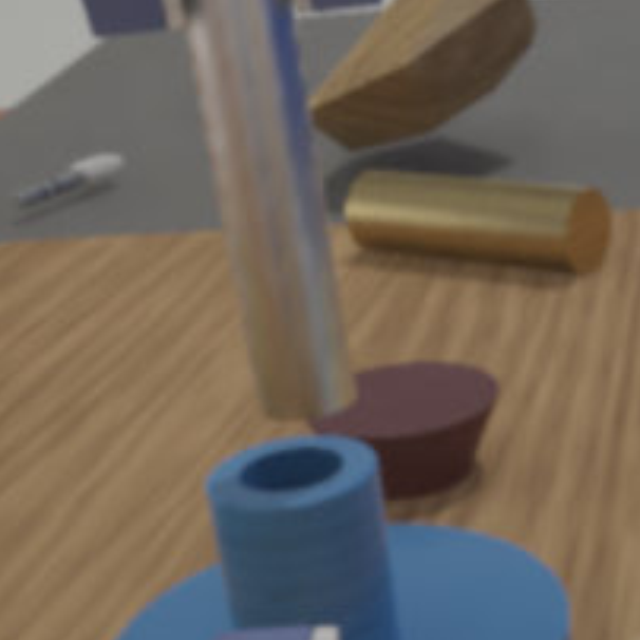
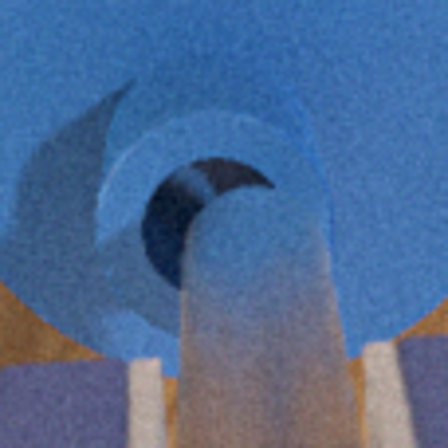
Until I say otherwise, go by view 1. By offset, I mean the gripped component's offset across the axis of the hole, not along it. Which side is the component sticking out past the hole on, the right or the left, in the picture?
right
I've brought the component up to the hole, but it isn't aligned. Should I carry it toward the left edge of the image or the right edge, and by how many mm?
The left edge, 3.6 mm
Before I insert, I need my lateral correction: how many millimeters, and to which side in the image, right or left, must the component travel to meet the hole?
3.6 mm, left
